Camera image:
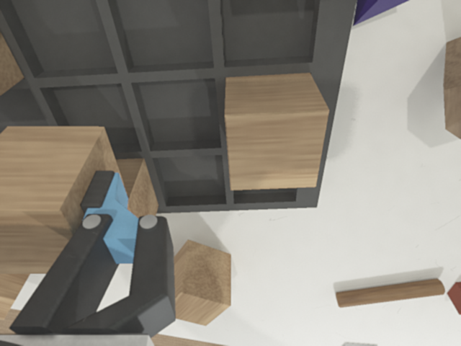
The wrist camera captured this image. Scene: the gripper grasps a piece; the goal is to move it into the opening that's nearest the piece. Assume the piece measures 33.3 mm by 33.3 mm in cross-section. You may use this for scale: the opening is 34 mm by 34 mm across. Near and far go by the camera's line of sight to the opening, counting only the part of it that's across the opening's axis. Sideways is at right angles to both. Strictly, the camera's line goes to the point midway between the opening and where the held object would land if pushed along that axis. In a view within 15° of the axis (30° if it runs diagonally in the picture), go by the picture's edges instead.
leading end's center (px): (73, 162)
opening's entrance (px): (94, 122)
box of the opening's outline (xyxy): [39, 83, 142, 154]
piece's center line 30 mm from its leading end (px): (36, 225)
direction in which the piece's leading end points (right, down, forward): [0.00, -0.69, 0.72]
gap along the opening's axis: 2.51 cm
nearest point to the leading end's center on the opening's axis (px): (71, 156)
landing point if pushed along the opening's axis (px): (96, 127)
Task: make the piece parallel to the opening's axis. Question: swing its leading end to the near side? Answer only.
no
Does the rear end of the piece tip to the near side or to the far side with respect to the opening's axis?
far side
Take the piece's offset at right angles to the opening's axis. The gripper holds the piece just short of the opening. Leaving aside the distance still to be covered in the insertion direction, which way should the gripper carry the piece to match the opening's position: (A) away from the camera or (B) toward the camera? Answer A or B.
B
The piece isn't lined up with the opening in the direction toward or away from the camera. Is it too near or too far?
Too far
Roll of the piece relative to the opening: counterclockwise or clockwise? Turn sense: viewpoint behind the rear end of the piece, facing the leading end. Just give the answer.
clockwise
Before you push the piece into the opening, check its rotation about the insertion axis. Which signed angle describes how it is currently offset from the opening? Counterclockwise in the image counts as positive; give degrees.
-3.4°
